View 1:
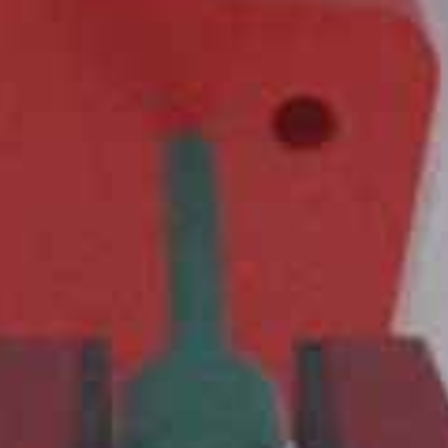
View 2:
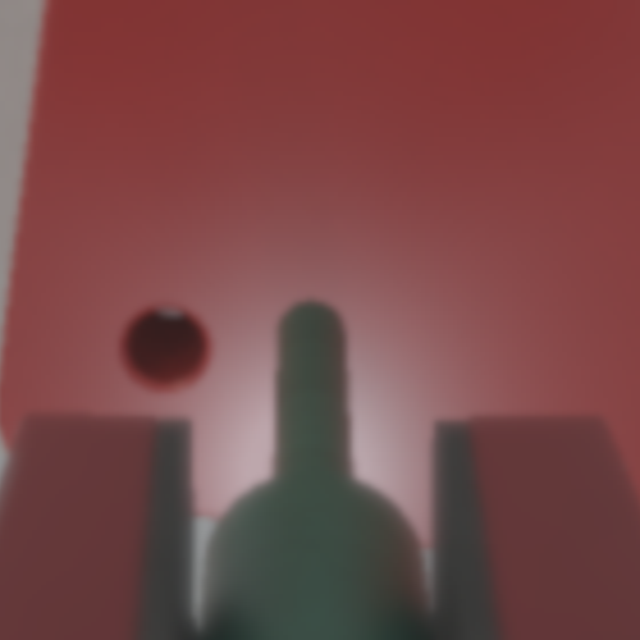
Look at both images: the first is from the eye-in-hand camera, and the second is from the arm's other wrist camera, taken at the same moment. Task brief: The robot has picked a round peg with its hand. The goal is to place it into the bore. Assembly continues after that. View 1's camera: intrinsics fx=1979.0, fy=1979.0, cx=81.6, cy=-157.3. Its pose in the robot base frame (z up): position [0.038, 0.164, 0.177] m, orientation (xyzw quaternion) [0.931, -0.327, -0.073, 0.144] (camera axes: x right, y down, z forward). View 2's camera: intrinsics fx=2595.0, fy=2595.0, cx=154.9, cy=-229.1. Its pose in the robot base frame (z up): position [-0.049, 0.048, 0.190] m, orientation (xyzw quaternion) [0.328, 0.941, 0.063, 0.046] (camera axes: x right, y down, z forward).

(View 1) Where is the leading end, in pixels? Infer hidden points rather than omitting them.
(189, 152)

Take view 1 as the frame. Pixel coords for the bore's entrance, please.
(302, 126)

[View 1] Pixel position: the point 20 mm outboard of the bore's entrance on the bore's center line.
(318, 240)

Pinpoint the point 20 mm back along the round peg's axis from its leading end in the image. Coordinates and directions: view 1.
(193, 275)

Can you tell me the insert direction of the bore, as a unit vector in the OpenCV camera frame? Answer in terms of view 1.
[0.04, -0.32, 0.95]

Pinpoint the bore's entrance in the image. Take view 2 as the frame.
(165, 348)

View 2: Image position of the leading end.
(311, 334)

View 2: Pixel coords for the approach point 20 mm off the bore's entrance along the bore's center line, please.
(151, 468)

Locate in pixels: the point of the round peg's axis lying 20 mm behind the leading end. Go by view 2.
(312, 446)

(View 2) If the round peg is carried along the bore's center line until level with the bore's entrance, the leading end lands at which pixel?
(311, 325)

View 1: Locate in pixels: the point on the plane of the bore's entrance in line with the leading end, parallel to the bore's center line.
(188, 143)

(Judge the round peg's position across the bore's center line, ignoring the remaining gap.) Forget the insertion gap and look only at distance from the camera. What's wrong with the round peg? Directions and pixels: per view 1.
Too far from the camera.

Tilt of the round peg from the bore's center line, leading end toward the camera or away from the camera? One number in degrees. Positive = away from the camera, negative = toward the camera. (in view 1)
-1

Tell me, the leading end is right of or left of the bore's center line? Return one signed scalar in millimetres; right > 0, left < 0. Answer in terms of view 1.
-10.2

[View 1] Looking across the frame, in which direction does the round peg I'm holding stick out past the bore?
To the left.

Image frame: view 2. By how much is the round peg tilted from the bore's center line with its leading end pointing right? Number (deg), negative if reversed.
1

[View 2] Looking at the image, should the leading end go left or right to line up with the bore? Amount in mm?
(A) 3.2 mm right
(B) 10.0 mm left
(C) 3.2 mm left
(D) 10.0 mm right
B
